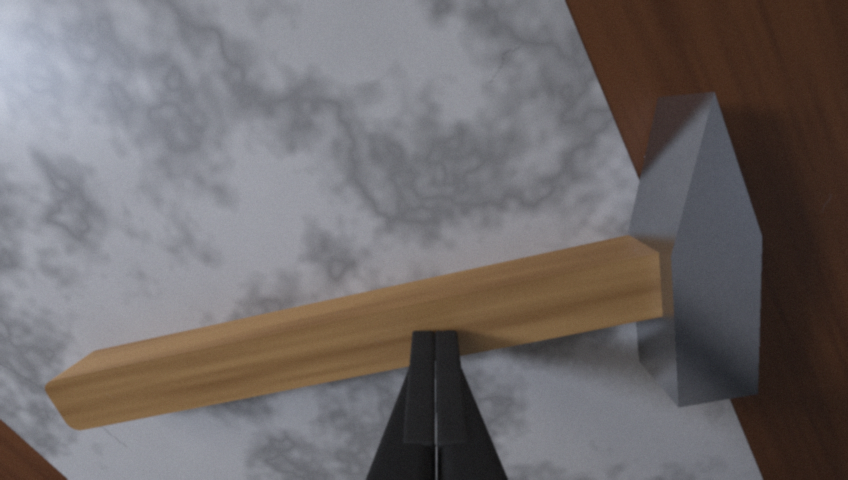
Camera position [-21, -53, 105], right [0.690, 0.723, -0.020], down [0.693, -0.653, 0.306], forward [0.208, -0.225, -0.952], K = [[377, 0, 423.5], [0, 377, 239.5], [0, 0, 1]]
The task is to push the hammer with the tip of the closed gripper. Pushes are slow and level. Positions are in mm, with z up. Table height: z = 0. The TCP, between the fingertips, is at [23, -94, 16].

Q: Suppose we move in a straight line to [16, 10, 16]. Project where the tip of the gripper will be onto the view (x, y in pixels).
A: [773, 31]

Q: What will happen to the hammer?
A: It slides, and turns clockwise by about 10° (seen from above).

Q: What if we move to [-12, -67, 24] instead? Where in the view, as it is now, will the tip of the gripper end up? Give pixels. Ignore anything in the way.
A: [412, 195]

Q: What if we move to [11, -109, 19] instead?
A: [360, 359]
